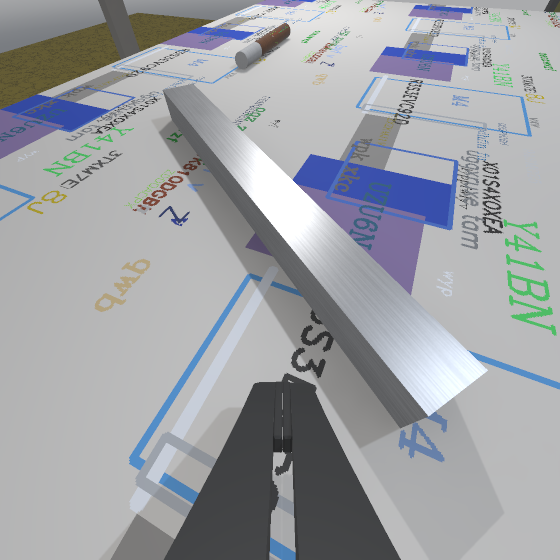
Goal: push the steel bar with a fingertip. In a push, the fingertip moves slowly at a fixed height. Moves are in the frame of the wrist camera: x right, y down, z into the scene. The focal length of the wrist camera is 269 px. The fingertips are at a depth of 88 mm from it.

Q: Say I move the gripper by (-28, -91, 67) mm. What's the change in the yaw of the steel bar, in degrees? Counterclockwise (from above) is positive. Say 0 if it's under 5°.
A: 0
